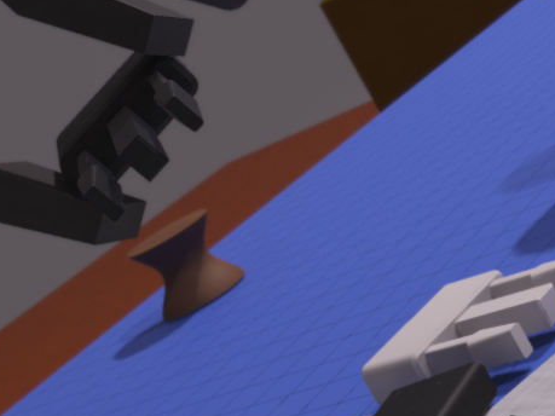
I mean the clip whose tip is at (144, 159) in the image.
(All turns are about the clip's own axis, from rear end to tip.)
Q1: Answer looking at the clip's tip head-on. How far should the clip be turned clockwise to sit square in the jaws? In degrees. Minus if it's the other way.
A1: -27
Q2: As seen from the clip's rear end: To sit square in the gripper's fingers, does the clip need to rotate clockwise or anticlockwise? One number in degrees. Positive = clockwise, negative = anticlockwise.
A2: 27
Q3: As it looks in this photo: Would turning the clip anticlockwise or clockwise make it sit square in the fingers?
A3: anticlockwise
